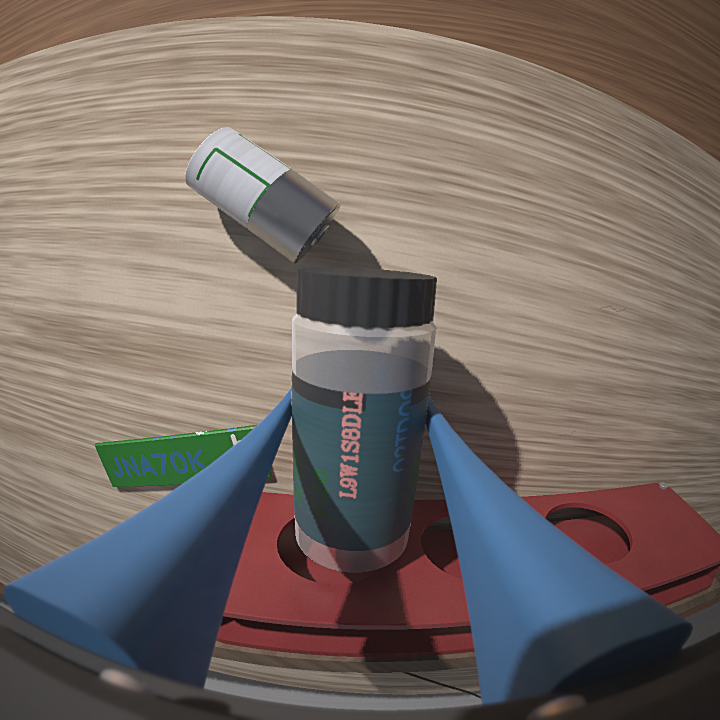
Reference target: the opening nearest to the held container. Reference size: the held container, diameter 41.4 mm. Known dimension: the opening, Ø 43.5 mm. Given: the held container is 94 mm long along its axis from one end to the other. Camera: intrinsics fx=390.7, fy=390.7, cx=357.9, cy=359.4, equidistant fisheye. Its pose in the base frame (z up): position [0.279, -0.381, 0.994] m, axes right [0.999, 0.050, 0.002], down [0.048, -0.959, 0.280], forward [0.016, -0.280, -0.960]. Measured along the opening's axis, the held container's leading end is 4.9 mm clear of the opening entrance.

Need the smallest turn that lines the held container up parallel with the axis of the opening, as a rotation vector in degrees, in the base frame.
[0, 0, 0]
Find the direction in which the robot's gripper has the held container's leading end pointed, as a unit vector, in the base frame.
[0.00, -1.00, 0.00]
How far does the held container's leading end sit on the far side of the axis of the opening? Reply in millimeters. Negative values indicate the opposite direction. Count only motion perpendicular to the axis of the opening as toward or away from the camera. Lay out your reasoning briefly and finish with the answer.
Leading end at (351, 536), opening at (334, 542)
Gap along the axis ≈ 4.9 mm
Pushed straight in, it lands at (351, 545)
Its miss has a component of 2.1 px towards the camera
Scale that way ≈ 1.75 px/mm
Offset = 2.1 / 1.75 = 1.2 mm
Final answer: -1.2
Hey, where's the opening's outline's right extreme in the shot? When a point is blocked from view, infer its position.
(391, 544)
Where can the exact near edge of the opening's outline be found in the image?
(331, 584)
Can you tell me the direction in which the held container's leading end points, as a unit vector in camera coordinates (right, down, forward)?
[-0.05, 0.96, 0.28]
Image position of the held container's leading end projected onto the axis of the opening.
(334, 533)
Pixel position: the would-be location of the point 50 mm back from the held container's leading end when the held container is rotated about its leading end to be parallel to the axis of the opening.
(358, 415)
